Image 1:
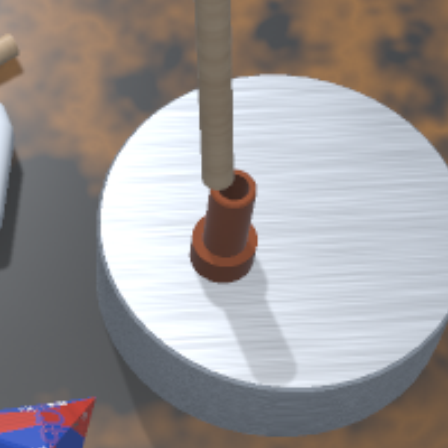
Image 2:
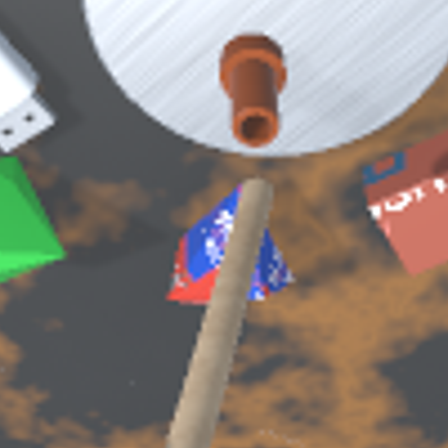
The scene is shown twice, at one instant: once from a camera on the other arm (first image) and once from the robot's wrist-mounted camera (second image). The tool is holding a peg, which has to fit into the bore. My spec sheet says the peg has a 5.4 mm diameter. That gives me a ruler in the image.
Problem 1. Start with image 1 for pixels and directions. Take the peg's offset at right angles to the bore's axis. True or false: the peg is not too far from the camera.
True
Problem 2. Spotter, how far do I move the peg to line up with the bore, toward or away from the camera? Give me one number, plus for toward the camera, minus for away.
-5 mm
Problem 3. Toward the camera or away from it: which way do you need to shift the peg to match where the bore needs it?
Away
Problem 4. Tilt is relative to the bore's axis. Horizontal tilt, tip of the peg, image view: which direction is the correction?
Left
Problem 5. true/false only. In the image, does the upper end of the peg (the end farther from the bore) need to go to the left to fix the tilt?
false
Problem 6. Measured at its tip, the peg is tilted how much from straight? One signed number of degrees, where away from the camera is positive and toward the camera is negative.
-8°
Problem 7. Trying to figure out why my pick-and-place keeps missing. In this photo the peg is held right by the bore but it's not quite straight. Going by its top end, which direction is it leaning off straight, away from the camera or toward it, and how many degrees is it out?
Away from the camera, 8°
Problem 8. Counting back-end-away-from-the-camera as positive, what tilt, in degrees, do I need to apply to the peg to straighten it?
-8 degrees
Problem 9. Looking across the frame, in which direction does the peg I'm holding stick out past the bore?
To the left.
